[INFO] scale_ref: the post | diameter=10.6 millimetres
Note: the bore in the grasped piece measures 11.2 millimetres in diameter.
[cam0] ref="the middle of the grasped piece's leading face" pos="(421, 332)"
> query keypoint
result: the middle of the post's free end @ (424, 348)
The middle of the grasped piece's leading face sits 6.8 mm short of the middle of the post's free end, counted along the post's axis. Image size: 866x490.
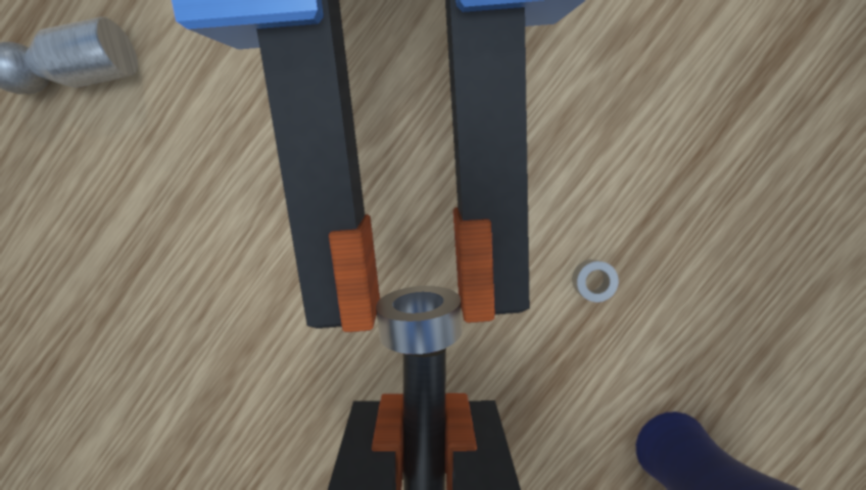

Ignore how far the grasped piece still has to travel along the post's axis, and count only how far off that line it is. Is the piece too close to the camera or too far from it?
Too close

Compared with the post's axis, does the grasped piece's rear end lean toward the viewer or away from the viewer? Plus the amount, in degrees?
10 degrees toward

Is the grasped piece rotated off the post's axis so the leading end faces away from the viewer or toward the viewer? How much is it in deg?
10 degrees away
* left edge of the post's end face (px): (402, 349)
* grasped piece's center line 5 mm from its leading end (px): (419, 312)
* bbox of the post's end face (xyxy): [402, 341, 446, 357]
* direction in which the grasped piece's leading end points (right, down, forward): [0.08, 0.96, 0.26]
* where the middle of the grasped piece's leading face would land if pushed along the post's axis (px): (421, 362)
